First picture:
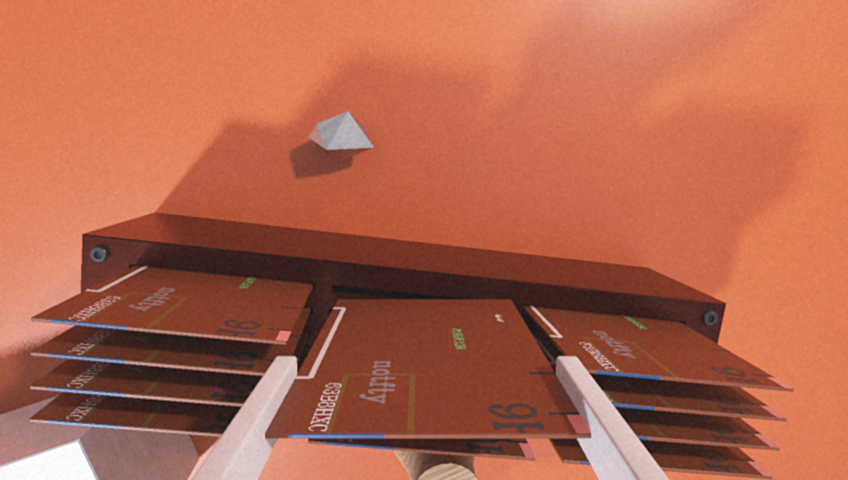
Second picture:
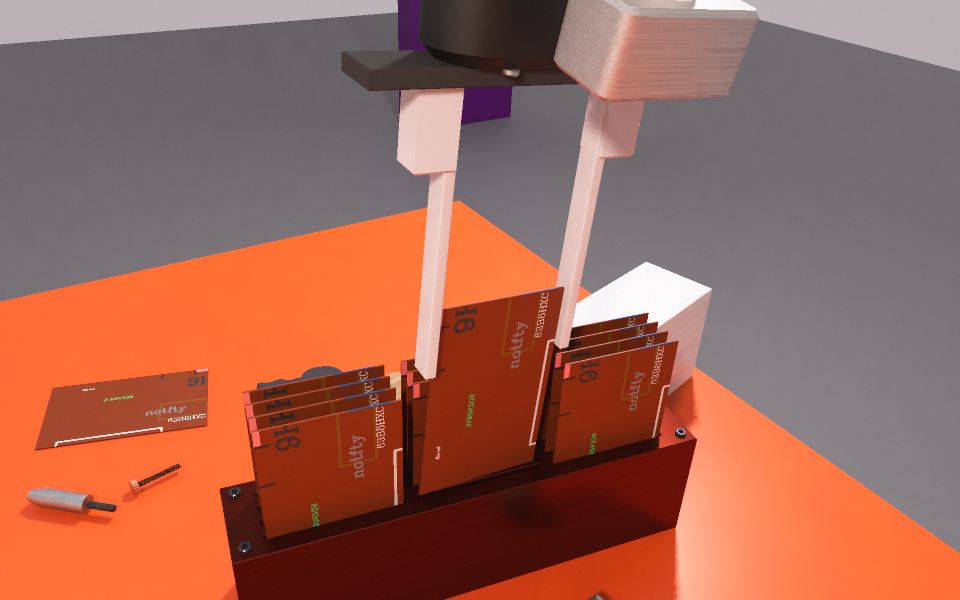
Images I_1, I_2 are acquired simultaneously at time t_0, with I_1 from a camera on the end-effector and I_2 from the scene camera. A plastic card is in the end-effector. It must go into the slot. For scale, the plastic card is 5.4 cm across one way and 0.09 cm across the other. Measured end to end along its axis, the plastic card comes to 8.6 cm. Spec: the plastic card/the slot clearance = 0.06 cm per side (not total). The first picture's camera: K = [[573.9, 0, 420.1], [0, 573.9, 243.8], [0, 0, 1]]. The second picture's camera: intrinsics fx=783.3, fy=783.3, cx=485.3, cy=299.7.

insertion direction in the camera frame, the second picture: [-0.04, 0.85, 0.52]
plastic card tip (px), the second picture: (477, 476)
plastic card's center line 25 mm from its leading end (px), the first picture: (425, 325)
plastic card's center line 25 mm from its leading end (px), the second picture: (484, 429)
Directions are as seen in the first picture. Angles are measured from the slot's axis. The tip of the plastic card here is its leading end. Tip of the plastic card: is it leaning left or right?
Right.
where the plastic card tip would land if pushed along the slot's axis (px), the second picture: (477, 480)
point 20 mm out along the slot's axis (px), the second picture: (482, 443)
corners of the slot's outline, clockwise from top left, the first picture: (333, 285), (504, 303), (503, 310), (332, 292)
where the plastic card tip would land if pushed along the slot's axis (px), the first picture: (424, 299)
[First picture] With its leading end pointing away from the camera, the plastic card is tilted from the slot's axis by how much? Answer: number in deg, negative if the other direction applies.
2
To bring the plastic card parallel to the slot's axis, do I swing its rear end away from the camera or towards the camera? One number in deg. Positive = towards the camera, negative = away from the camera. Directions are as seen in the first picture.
-2
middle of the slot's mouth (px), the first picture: (419, 298)
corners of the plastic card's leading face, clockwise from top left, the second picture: (421, 493), (528, 460), (529, 461), (422, 494)
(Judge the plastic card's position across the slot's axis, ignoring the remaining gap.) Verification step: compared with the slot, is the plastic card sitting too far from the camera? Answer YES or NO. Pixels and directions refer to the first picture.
YES
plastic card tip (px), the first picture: (424, 300)
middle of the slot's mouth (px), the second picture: (480, 480)
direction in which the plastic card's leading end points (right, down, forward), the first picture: [0.00, -0.16, 0.99]
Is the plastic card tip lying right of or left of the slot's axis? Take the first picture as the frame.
right
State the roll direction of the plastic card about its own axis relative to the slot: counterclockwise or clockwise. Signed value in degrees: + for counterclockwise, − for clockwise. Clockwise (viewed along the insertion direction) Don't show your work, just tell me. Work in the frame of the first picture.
7
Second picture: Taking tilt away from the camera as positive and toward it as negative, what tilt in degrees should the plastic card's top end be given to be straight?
-2°
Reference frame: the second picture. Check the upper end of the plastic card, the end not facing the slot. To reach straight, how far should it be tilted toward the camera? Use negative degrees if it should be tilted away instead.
2°
